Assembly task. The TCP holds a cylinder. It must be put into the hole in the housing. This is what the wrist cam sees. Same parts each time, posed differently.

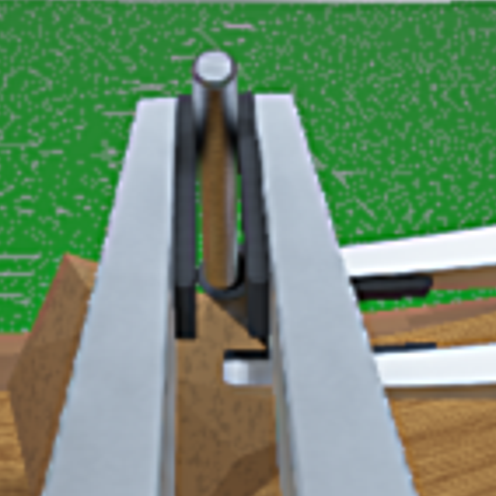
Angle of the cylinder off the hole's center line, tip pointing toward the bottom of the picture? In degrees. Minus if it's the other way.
2

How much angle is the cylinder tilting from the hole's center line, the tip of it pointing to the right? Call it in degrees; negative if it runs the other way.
-17

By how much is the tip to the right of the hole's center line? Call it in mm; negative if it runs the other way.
0.0

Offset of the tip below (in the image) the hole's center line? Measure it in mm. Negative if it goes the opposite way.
1.6
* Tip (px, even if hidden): [221, 274]

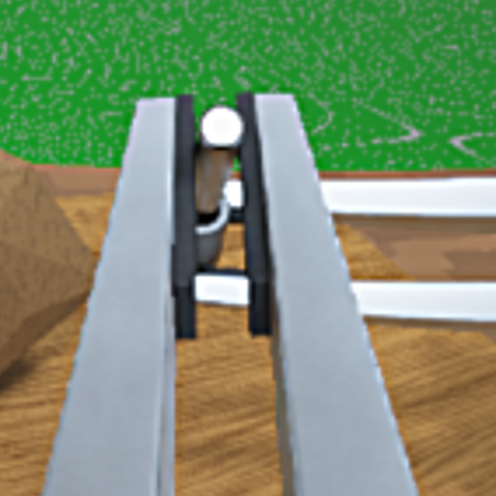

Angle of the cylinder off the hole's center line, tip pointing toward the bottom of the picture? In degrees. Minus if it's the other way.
-6

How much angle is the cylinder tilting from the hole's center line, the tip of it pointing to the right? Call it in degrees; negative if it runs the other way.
0

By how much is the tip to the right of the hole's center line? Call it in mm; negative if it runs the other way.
0.1

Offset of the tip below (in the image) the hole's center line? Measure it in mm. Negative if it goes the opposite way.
3.3
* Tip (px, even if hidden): [206, 197]

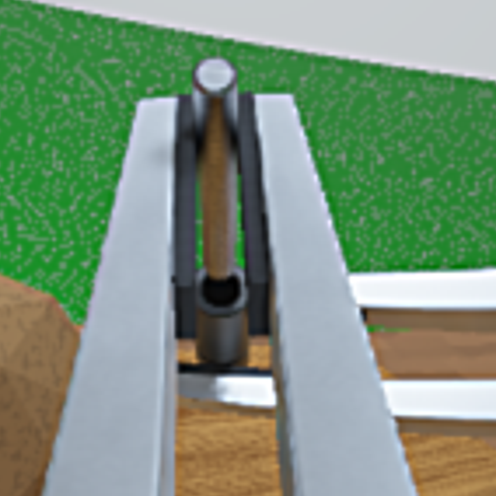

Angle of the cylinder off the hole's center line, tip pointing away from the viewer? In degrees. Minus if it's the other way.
0

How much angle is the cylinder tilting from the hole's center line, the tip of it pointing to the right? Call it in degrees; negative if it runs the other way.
0

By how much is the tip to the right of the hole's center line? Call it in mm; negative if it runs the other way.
0.0

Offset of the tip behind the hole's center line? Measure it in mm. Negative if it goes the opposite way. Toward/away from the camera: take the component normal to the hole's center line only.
0.5
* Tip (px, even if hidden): [219, 264]

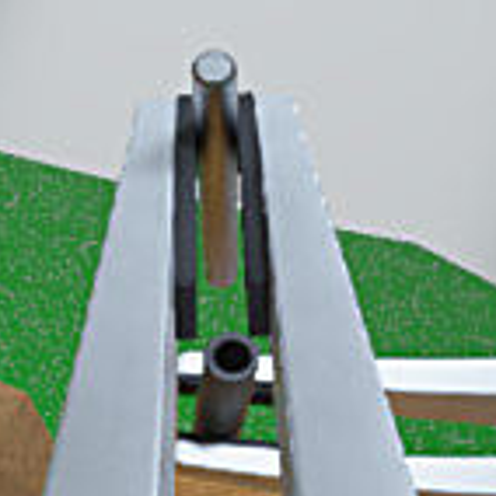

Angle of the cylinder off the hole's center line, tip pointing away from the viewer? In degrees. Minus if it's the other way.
6

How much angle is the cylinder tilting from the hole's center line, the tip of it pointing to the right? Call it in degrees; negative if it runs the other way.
4

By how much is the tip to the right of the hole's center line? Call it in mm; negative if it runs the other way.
-3.8

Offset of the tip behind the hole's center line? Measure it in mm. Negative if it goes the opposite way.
-0.9
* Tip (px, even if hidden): [221, 274]

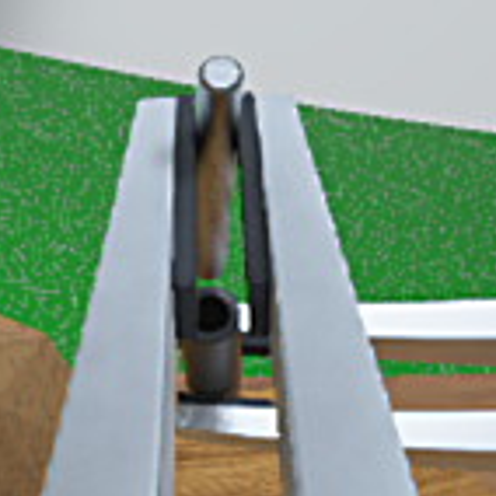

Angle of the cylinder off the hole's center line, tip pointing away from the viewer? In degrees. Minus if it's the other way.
2

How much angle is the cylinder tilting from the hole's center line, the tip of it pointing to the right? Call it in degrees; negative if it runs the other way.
-2

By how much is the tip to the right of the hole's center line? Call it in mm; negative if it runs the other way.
0.3

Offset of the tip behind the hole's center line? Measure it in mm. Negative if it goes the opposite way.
3.9
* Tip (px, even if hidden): [208, 266]

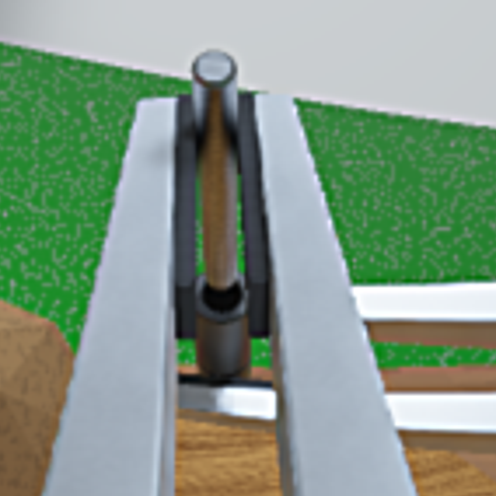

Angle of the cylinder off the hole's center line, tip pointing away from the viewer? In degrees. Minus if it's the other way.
0

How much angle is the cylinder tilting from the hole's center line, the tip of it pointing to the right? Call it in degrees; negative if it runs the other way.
0

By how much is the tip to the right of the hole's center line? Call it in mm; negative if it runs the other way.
0.0

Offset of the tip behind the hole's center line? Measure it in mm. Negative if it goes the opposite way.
0.0
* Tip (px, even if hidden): [221, 274]

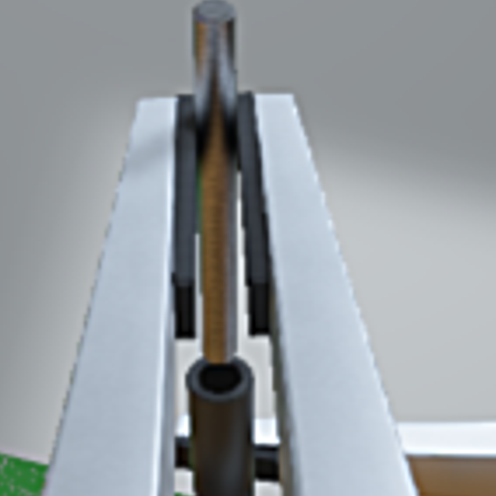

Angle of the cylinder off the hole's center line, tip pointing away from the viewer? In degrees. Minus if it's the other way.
0

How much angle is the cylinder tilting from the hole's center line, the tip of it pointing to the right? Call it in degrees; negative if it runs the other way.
-1

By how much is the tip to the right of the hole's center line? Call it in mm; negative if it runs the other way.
0.1

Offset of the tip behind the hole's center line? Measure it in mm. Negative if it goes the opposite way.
-1.4
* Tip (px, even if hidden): [219, 353]

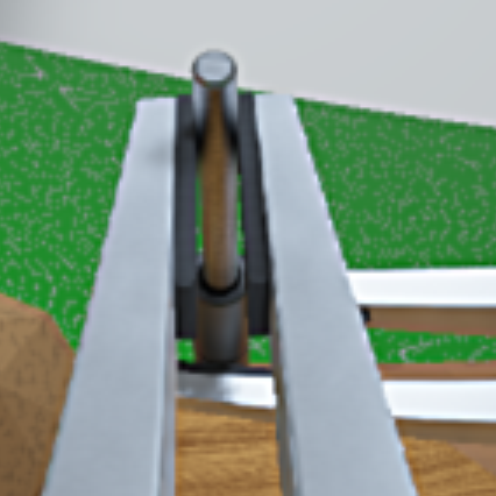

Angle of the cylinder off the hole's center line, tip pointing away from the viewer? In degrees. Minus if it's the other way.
0

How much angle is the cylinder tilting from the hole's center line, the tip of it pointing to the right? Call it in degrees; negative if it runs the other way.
0

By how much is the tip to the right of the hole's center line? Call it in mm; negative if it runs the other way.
0.3

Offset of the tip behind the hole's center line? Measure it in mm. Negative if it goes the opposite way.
0.0
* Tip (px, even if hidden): [221, 274]
